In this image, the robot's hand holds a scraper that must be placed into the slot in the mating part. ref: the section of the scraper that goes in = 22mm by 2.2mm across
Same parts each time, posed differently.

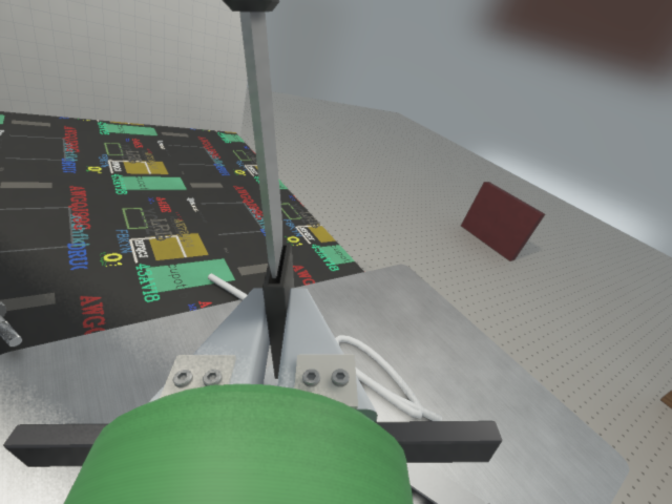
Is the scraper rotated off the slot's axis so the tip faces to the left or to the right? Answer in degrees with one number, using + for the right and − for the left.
0.0
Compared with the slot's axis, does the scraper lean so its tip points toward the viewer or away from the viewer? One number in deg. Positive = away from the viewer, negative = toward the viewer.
0.0
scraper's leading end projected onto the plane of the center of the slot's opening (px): [278, 263]
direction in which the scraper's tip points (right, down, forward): [-0.02, 0.82, 0.57]
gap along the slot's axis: 1 mm

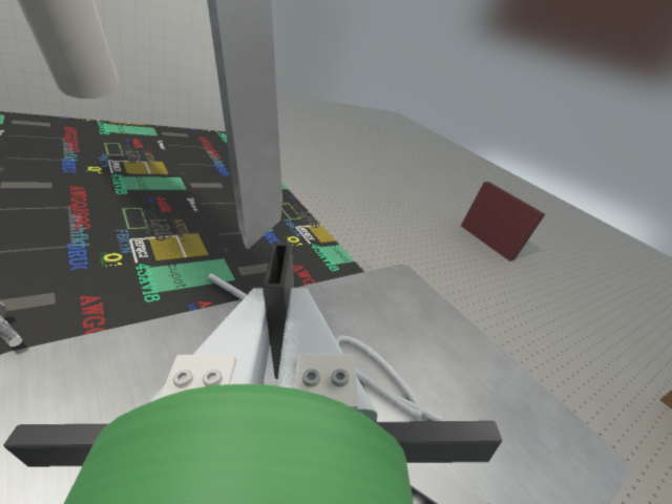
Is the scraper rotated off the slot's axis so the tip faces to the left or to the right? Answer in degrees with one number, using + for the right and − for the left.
-1.1
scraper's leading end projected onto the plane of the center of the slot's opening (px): [268, 268]
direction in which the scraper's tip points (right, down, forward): [-0.04, 0.82, 0.57]
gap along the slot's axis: 15 mm

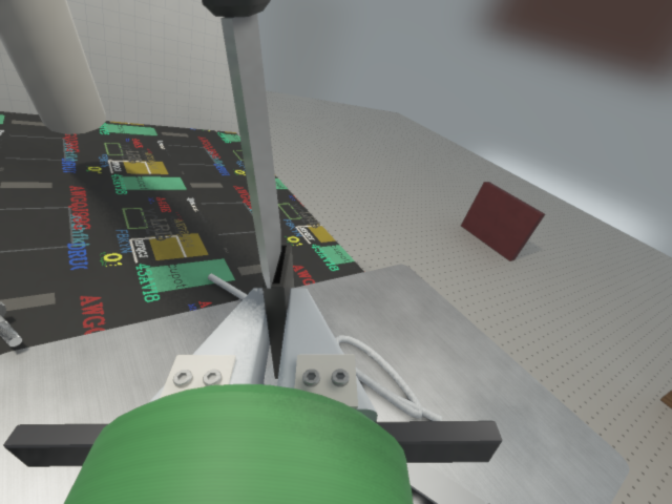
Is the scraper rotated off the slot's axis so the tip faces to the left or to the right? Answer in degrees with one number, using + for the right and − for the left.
1.2
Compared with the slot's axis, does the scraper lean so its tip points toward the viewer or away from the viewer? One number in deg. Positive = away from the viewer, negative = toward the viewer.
3.4
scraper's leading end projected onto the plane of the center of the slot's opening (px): [274, 270]
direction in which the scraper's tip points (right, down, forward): [-0.01, 0.78, 0.62]
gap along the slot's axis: 1 mm

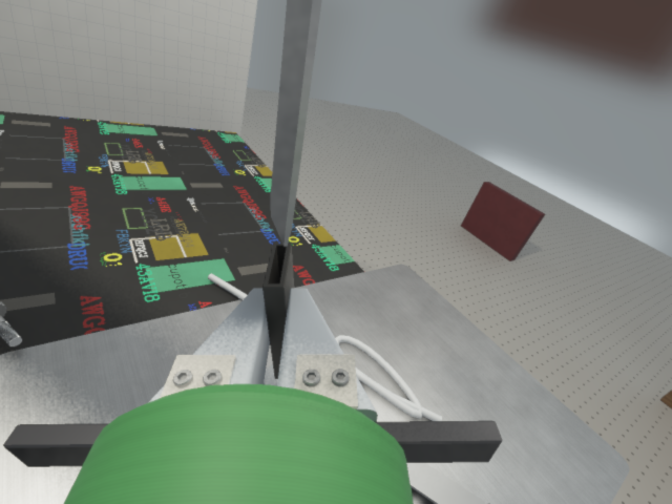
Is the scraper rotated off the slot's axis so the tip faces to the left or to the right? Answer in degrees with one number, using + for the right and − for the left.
-9.2
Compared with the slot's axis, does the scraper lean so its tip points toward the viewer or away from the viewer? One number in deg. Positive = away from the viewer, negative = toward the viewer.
2.3
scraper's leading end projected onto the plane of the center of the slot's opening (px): [280, 250]
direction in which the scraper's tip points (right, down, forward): [-0.18, 0.80, 0.57]
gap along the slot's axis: 9 mm

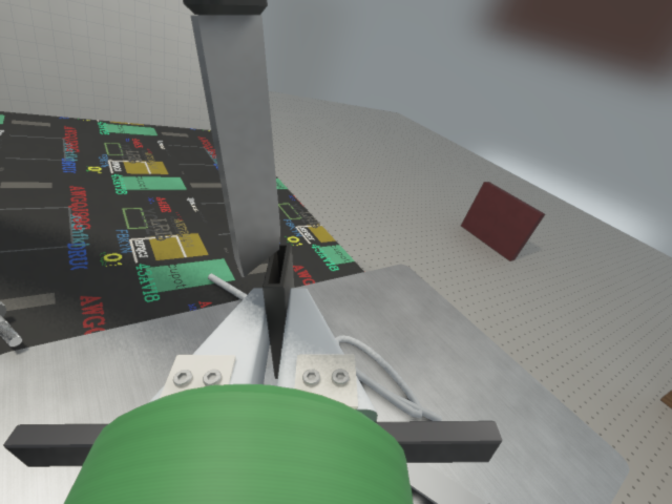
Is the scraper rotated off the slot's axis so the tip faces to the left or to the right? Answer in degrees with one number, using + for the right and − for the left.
0.0
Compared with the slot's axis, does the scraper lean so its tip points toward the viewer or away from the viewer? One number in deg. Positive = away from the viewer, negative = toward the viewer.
0.0
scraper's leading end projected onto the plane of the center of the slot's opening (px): [261, 262]
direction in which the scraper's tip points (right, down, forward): [-0.02, 0.82, 0.57]
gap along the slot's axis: 0 mm

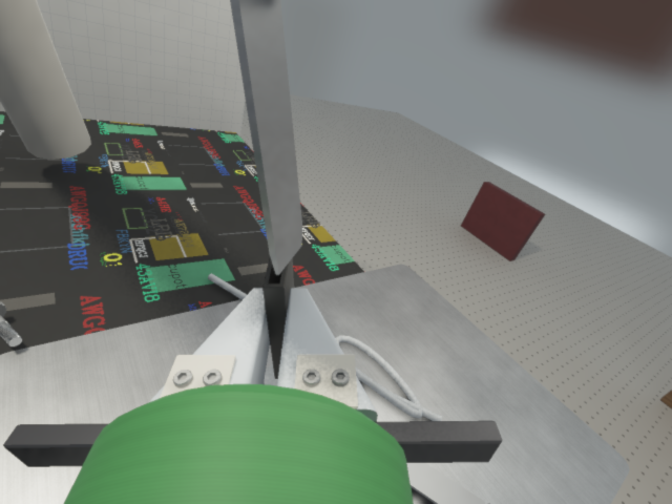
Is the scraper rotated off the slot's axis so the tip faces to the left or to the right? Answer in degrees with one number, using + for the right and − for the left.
2.4
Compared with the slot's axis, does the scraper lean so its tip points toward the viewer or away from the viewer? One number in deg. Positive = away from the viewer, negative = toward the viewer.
-5.3
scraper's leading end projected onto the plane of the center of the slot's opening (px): [290, 269]
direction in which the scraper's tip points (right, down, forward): [0.04, 0.87, 0.50]
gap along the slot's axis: 4 mm

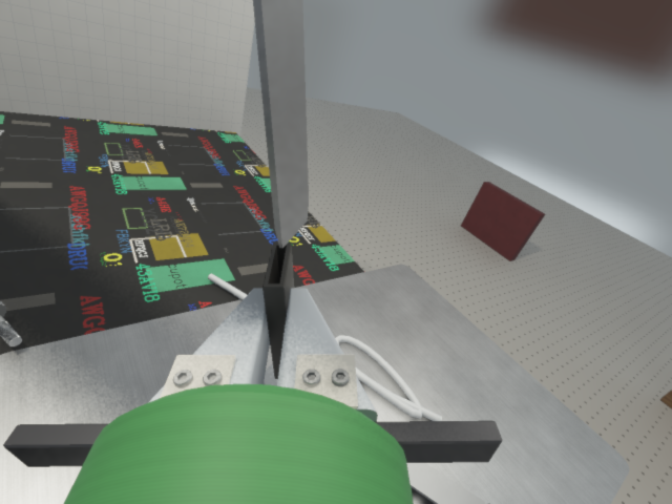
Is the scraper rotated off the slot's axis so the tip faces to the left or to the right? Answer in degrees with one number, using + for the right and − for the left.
0.0
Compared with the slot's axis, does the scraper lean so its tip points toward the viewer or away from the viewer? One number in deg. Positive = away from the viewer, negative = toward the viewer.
0.0
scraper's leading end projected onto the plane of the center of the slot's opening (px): [295, 253]
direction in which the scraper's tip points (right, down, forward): [-0.02, 0.82, 0.57]
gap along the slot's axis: 9 mm

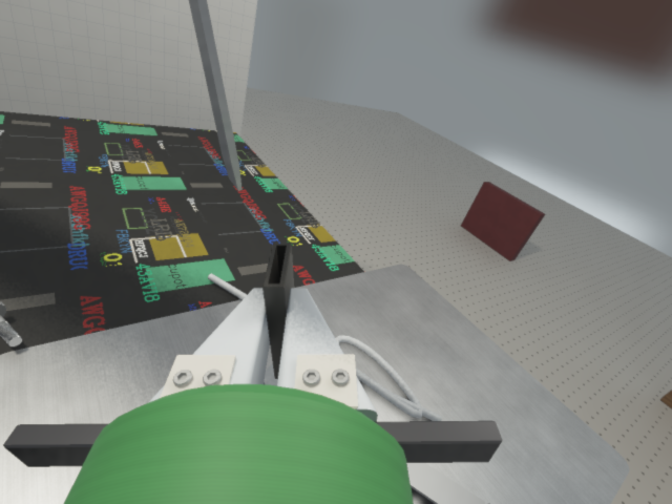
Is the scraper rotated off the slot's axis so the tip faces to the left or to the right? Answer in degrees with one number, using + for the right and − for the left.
3.1
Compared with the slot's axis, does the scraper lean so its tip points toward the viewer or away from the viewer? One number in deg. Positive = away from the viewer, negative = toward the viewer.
-10.1
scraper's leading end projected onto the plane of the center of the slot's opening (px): [245, 248]
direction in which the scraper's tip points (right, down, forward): [0.08, 0.90, 0.43]
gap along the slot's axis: 27 mm
